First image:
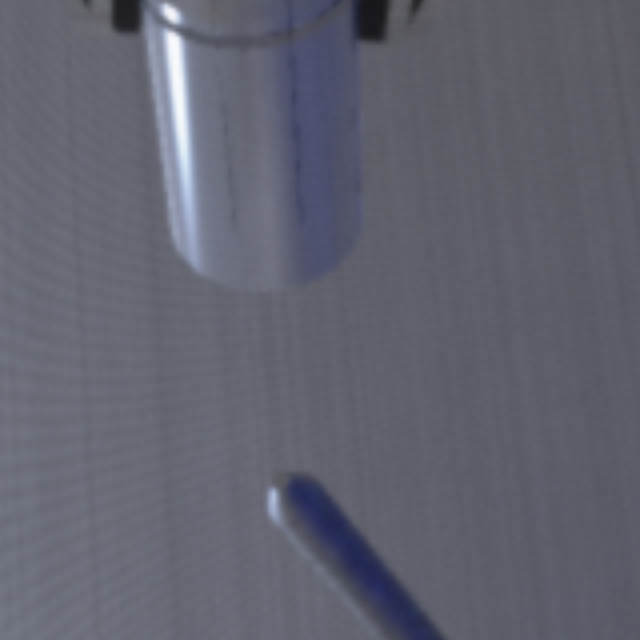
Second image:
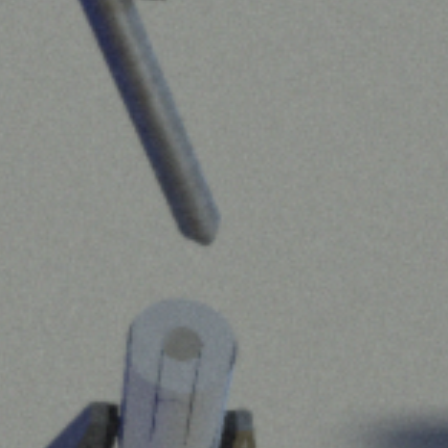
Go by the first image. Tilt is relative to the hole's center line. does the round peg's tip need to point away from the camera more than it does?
yes
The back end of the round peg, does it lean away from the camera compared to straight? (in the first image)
Yes
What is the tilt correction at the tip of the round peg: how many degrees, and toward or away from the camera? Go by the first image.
2° away from the camera
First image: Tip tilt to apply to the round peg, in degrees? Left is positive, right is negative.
-22°
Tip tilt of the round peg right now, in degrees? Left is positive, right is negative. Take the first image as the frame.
+22°
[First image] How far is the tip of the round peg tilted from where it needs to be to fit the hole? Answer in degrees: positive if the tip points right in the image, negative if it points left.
-22°
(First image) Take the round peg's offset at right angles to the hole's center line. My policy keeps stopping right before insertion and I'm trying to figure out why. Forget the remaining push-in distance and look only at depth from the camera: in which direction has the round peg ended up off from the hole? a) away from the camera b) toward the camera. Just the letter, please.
b
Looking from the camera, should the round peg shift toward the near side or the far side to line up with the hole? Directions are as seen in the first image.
Far side
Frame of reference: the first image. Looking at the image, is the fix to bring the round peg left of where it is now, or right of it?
The fix is to bring it right.
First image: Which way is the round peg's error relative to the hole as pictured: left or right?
Left
